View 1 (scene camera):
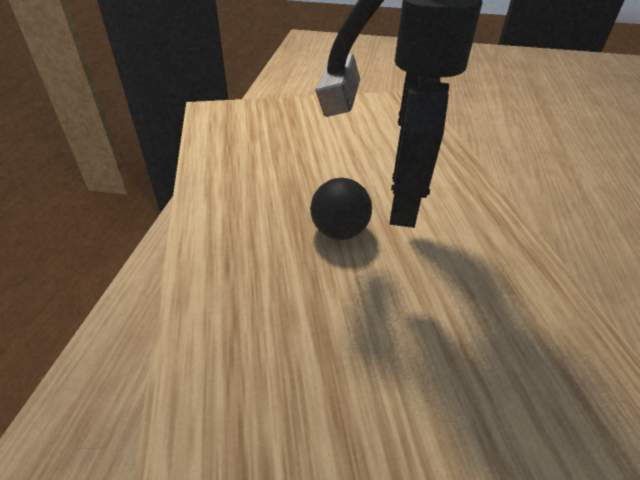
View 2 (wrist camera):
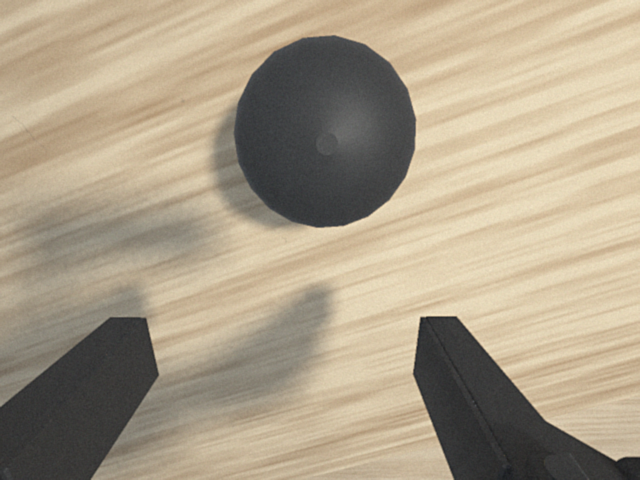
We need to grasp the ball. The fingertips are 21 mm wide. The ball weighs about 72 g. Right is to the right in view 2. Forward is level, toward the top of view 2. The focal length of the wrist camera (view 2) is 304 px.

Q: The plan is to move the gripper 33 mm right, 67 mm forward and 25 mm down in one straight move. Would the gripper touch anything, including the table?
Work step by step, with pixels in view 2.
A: Path of the gripper's tip: [284, 346] to [394, 104]
Height above the table: 69 mm to 44 mm
After 64 mm, a finger hits the ball at [241, 134].
Answer: Yes.
